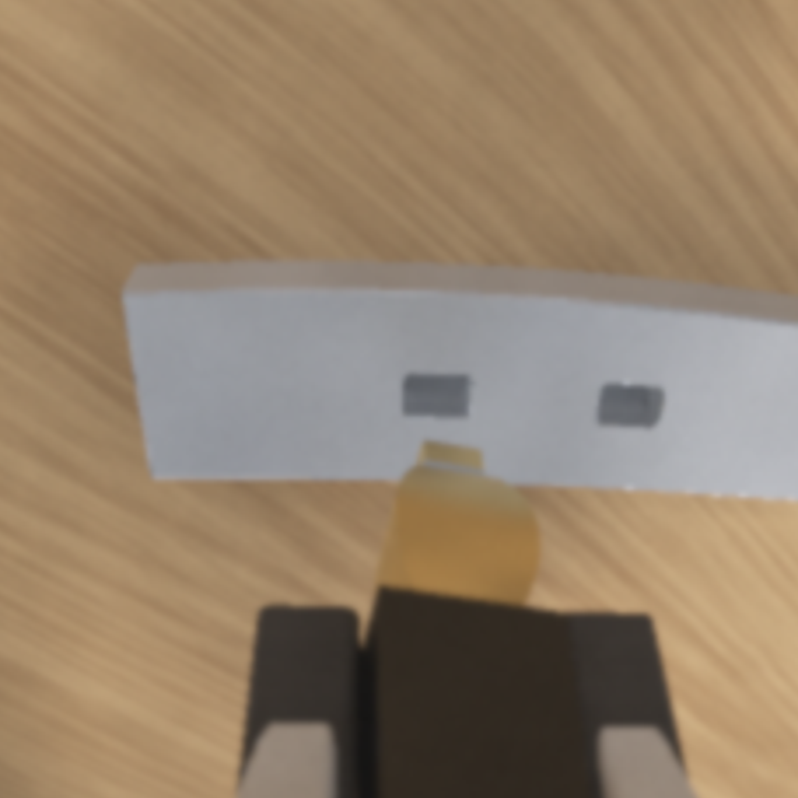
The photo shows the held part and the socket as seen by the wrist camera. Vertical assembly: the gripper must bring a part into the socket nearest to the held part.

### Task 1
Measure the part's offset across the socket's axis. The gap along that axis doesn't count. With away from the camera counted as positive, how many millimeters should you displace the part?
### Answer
-2.3 mm
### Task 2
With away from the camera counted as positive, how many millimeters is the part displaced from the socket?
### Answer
2.3 mm
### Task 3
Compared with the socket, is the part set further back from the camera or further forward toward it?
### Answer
Further back
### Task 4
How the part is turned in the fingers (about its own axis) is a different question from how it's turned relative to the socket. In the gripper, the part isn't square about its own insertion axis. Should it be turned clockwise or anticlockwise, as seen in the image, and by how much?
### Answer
anticlockwise, 10°
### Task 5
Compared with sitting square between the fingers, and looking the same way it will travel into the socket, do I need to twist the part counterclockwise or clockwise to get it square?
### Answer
counterclockwise
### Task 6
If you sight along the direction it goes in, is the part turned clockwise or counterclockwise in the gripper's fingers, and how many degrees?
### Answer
Clockwise, 10 degrees
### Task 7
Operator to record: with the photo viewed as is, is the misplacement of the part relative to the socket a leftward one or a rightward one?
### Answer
Rightward
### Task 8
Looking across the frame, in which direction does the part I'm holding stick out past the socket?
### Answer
To the right.
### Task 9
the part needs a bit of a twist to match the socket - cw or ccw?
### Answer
ccw
